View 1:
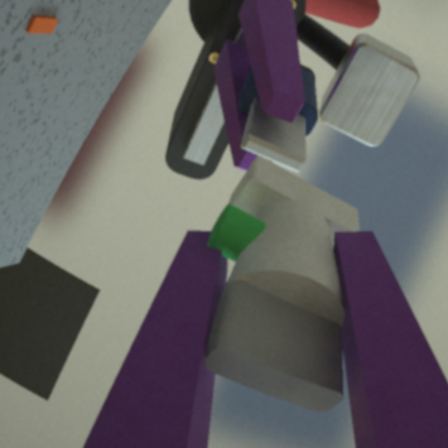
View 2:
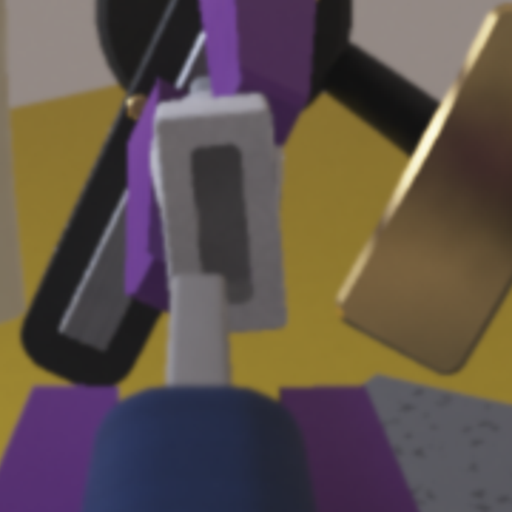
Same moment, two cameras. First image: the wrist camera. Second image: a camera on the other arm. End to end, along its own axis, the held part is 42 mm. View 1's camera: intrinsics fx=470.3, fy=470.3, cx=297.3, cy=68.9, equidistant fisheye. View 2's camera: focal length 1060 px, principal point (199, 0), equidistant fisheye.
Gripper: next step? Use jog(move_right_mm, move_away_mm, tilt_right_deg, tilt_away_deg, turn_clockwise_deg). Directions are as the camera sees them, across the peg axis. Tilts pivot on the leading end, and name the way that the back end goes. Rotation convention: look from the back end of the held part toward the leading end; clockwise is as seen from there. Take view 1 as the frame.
jog(-5.1, 0.3, 3, 1, -5)

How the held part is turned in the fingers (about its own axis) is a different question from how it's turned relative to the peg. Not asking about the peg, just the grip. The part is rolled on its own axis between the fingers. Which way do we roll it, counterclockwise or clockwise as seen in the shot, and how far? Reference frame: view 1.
Counterclockwise, 30°
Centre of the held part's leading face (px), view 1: (294, 203)
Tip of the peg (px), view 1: (273, 155)
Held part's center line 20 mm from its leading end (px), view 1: (287, 270)
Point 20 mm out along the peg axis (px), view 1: (268, 204)
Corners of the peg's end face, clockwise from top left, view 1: (248, 138), (302, 162), (297, 171), (243, 147)
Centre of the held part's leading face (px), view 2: (221, 226)
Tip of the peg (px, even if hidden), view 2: (199, 358)
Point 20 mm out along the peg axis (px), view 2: (199, 269)
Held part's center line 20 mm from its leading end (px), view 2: (218, 179)
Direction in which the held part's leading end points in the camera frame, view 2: [0.00, 0.06, -1.00]
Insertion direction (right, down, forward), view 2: [0.00, 0.11, -0.99]
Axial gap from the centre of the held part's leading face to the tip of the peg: 19.6 mm
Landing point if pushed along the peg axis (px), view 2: (227, 306)
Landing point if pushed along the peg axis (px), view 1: (295, 155)

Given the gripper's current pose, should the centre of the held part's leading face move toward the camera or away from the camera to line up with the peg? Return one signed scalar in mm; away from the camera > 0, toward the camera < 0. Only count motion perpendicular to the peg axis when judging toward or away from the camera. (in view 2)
4.5

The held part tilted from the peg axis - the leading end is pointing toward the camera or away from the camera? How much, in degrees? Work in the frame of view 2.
Toward, 3°
